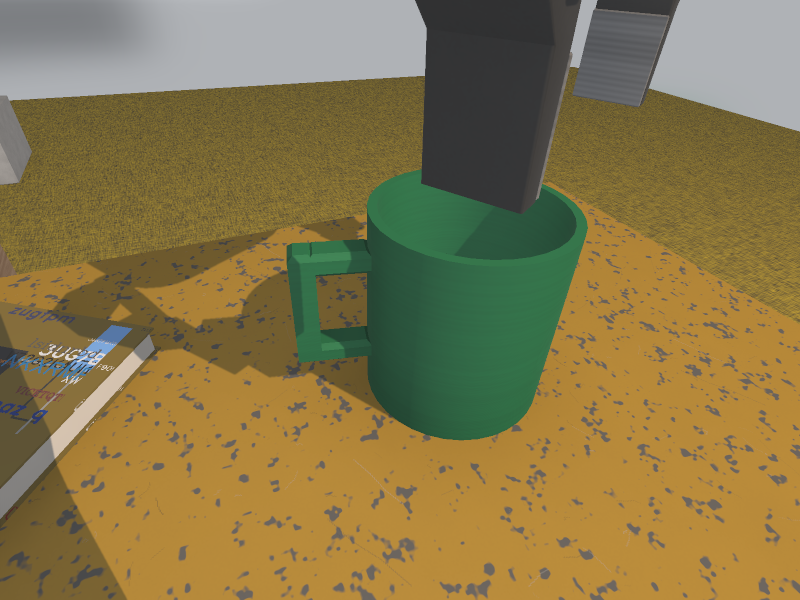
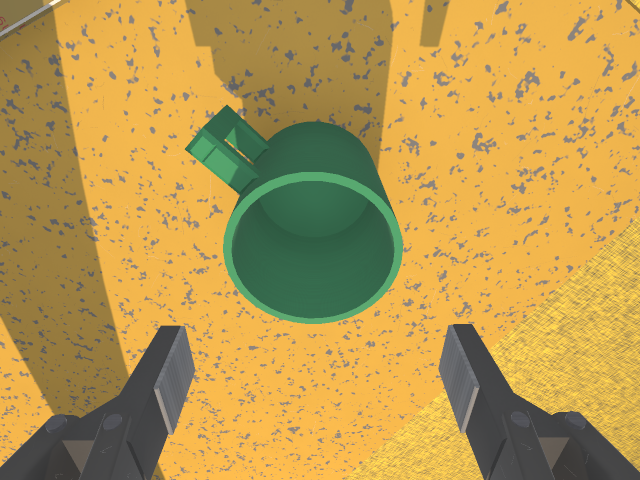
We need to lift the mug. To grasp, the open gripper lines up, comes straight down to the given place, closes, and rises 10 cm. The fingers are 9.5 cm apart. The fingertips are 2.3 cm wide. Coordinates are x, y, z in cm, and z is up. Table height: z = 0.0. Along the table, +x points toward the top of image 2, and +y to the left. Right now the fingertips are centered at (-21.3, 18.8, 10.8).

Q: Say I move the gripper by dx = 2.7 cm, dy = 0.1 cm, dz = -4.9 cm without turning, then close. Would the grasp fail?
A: No.

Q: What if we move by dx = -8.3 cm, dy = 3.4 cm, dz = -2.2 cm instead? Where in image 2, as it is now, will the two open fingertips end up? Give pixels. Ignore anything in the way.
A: (165, 429) and (341, 428)

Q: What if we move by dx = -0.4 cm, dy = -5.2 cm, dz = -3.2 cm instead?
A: (326, 300) and (534, 299)
